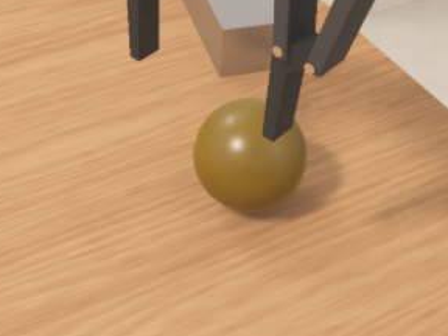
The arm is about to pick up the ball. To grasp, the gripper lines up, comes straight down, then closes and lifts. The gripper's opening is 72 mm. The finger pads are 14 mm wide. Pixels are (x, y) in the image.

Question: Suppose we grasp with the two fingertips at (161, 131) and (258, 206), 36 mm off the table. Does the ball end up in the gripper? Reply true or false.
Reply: false
